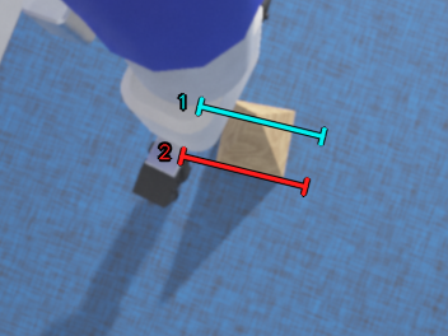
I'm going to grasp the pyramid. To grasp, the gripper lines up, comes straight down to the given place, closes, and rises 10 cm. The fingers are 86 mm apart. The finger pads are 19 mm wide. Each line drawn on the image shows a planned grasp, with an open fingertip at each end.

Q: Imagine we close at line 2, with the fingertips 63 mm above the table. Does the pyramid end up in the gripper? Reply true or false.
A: false
